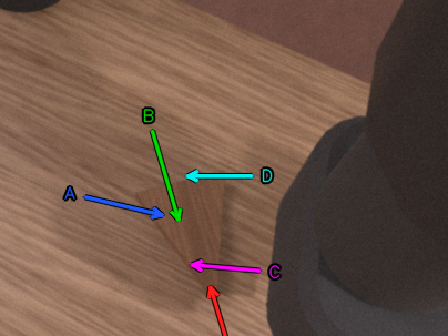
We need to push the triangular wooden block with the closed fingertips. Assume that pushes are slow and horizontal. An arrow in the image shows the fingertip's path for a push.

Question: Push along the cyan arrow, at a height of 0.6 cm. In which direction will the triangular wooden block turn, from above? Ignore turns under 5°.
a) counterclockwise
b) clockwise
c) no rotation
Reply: a
